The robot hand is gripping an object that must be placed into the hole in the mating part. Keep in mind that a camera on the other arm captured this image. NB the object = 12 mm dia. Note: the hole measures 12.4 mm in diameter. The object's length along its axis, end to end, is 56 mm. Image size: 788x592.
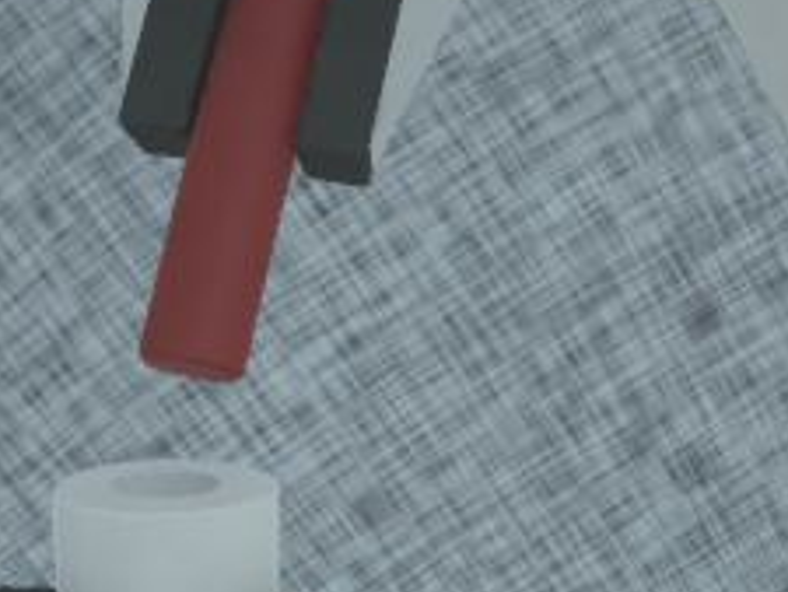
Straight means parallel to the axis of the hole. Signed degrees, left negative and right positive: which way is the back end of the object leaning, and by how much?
+12°
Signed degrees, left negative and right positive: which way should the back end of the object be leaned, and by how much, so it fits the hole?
-12°
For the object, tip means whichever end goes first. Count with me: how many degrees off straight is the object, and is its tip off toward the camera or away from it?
16 degrees, toward the camera.
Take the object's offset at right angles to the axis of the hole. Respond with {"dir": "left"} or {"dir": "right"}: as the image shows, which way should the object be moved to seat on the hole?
{"dir": "left"}
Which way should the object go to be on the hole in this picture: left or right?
left
